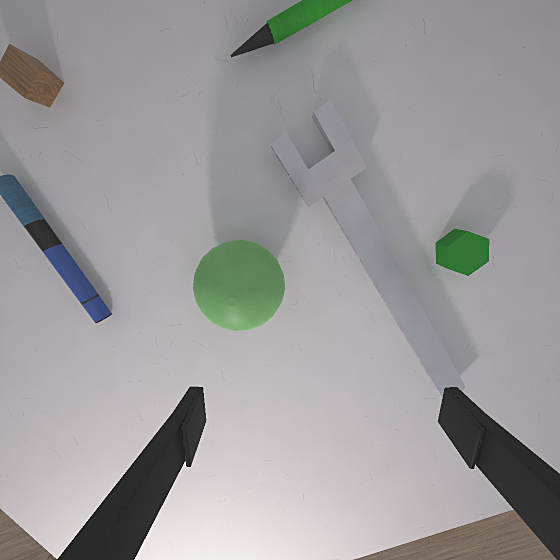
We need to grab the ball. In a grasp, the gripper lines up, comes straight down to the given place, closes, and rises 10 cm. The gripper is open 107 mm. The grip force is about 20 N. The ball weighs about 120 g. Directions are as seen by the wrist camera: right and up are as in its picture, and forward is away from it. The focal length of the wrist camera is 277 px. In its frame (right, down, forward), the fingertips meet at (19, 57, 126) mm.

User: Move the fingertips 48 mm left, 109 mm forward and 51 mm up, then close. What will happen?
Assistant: It's held firmly, and lifts cleanly.
